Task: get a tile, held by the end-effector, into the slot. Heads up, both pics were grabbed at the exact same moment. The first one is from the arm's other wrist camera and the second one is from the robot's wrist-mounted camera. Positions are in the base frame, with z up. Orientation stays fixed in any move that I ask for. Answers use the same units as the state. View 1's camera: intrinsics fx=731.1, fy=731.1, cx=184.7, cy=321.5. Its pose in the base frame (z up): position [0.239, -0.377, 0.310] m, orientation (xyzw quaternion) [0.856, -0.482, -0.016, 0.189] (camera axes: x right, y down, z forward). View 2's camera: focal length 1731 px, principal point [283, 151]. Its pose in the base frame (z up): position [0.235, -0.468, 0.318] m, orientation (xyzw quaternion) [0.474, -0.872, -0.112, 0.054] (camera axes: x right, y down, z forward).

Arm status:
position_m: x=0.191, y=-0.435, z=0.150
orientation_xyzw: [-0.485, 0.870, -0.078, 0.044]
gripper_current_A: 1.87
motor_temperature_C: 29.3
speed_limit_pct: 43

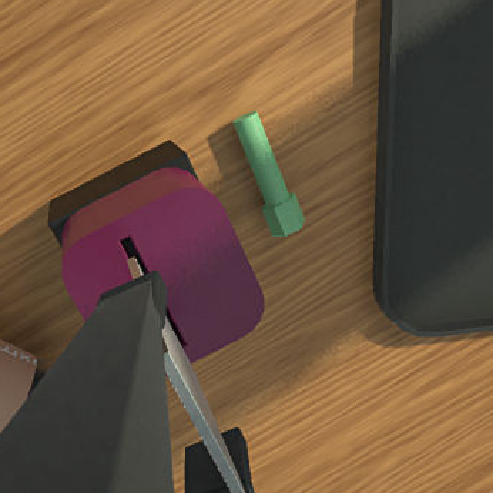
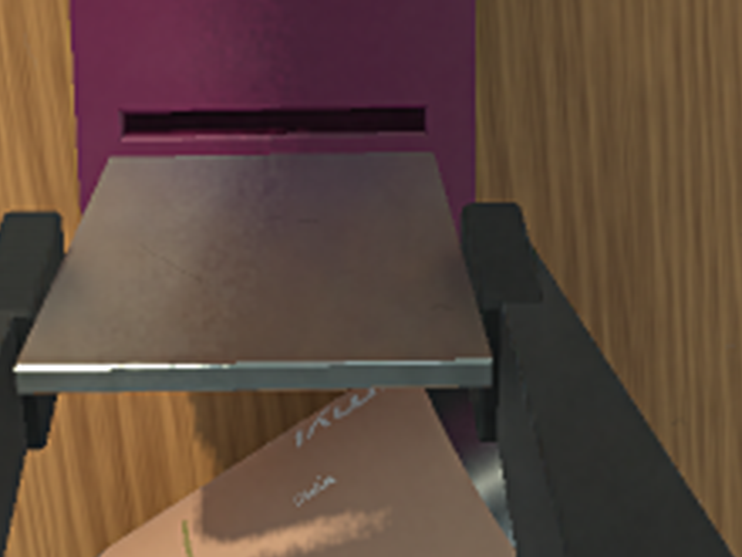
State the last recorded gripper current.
1.87 A

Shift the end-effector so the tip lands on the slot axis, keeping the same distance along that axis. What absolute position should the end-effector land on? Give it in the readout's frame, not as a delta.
x=0.191, y=-0.435, z=0.150
